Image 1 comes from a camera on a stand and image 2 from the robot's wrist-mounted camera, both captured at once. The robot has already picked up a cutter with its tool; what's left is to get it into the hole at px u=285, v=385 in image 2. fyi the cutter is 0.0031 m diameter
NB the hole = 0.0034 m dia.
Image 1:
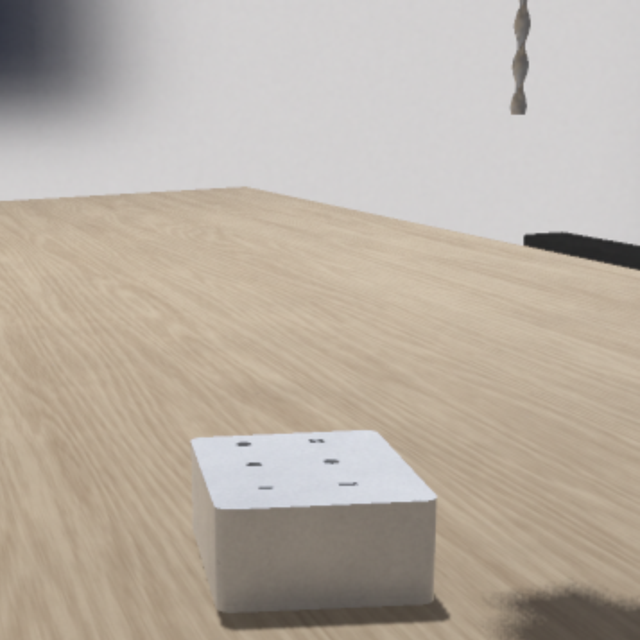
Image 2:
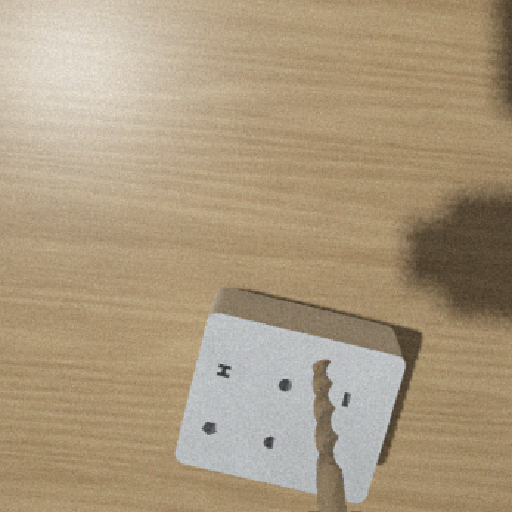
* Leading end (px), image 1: (518, 114)
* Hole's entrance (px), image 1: (331, 461)
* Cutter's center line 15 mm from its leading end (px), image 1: (521, 36)
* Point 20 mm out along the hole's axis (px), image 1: (332, 369)
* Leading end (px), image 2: (321, 364)
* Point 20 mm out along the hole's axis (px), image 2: (284, 423)
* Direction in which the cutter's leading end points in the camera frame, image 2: [0.00, -0.19, 0.98]
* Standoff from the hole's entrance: 70.0 mm
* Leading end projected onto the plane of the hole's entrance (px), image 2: (312, 247)
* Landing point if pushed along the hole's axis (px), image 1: (502, 450)
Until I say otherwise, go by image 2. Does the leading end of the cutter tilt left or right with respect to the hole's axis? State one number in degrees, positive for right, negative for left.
0
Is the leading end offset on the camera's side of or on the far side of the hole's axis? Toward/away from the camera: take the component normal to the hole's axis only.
Camera's side
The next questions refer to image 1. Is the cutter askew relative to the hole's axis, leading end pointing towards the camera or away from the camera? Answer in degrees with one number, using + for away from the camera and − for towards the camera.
0
